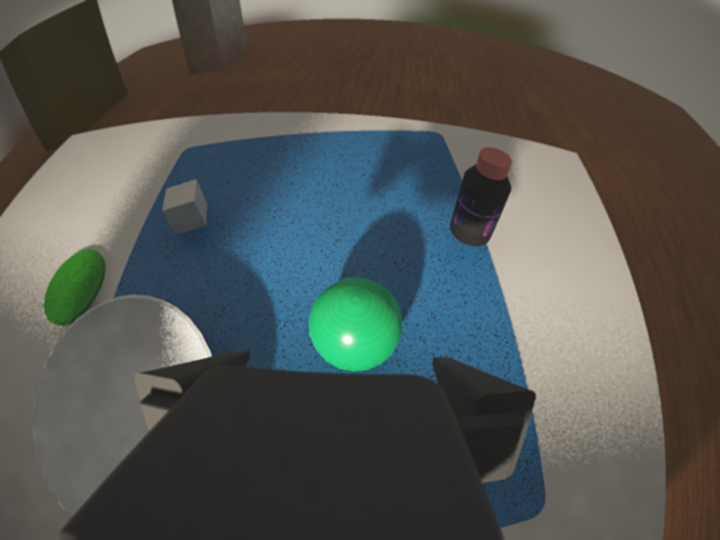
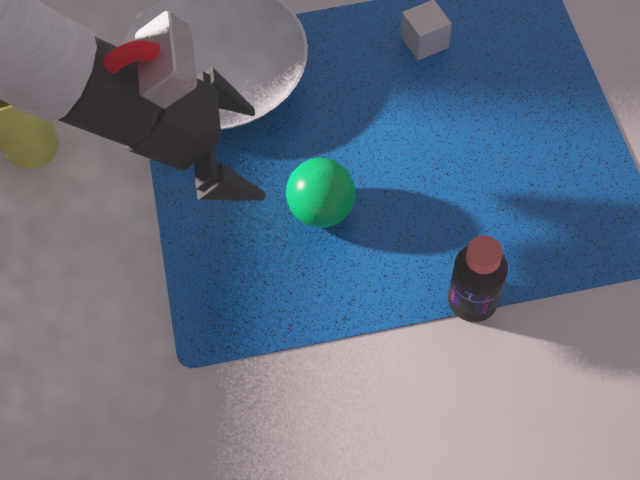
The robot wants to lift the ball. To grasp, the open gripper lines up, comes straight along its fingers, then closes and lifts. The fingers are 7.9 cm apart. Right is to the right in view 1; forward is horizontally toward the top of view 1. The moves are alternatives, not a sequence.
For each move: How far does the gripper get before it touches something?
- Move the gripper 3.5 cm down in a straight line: All the way
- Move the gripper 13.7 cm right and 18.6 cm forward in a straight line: All the way
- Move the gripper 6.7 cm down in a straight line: All the way
